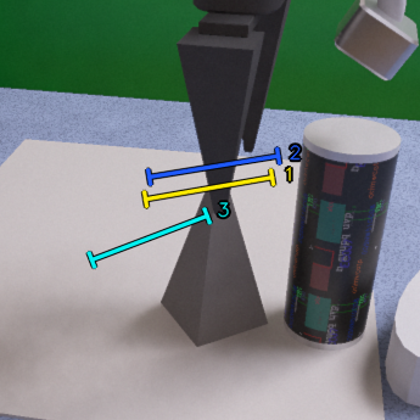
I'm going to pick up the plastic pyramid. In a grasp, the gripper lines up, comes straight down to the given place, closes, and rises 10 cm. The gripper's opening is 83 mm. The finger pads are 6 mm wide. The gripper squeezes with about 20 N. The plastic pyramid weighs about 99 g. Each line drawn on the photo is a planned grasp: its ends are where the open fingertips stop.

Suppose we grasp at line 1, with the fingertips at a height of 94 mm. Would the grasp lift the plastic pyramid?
Yes.
